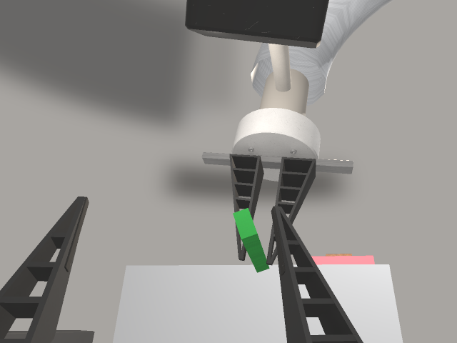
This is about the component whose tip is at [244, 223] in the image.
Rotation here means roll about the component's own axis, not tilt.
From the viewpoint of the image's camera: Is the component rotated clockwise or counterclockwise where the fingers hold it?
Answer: Counterclockwise
